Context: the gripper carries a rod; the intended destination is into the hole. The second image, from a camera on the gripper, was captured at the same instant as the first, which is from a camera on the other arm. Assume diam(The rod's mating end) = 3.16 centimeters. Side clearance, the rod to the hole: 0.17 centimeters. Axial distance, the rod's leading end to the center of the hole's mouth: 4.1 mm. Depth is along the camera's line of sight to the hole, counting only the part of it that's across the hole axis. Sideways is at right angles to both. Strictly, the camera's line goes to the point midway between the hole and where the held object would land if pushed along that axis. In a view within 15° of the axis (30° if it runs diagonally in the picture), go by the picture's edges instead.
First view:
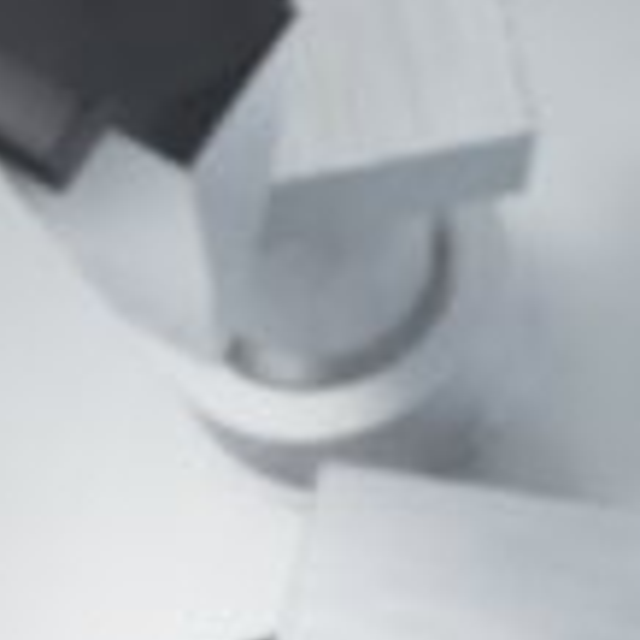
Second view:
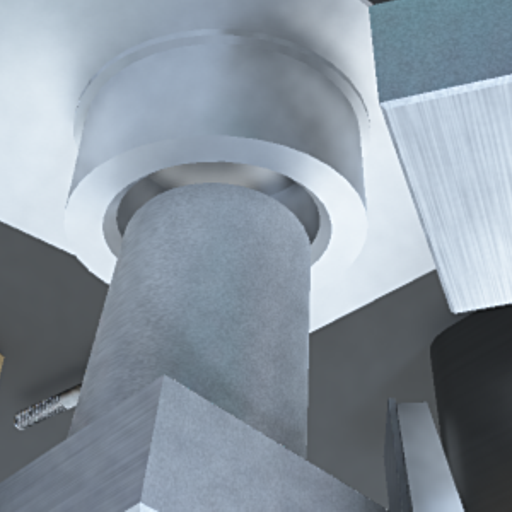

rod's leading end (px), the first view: x=313, y=246
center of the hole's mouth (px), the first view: x=318, y=261
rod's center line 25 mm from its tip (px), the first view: x=309, y=157
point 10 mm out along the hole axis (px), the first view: x=303, y=225
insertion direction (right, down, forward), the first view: [0.01, 0.34, 0.94]
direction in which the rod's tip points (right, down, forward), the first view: [-0.17, 0.29, 0.94]
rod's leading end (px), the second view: x=217, y=253
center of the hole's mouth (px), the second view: x=219, y=233
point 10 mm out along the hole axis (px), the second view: x=215, y=284
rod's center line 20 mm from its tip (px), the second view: x=203, y=352
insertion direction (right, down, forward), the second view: [-0.06, -0.69, 0.72]
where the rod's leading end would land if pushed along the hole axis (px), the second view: x=218, y=233
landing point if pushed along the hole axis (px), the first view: x=319, y=261
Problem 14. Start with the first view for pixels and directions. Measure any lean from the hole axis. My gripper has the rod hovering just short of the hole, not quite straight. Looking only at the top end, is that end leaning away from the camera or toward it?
Toward the camera.
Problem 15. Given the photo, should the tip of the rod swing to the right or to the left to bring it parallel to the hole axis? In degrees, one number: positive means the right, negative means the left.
8
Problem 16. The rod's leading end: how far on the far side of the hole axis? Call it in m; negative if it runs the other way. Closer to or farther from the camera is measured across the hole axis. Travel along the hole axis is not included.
-0.0001
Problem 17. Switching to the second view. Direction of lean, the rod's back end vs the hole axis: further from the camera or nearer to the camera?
nearer
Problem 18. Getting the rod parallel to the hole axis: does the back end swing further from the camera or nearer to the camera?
further
